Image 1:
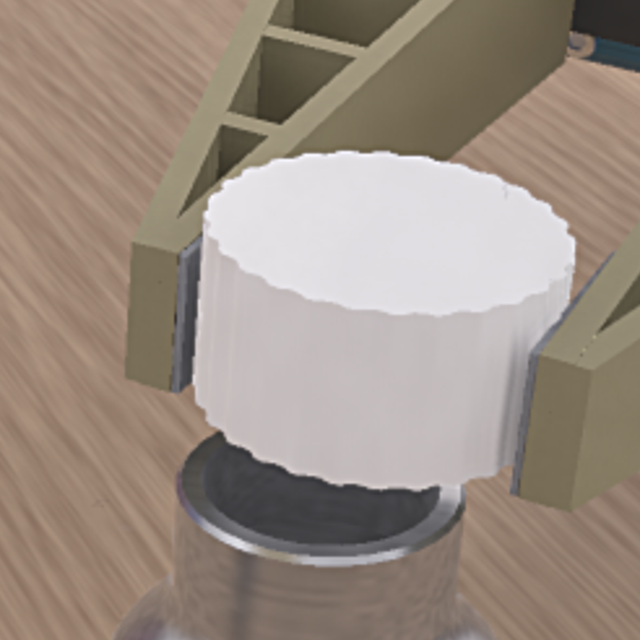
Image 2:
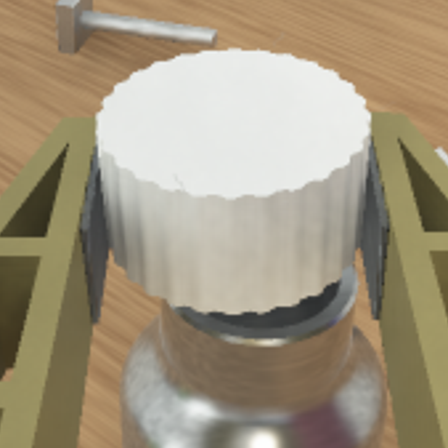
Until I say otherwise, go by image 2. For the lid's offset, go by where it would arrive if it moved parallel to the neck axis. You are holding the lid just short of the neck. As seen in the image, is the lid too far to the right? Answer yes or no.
No

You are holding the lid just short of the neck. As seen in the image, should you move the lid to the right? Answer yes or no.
Yes

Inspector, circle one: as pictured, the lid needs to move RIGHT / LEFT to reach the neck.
Right

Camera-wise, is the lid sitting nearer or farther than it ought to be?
nearer

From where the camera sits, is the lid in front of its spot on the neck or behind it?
in front

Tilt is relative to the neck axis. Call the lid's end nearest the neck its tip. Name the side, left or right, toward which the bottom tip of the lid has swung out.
right
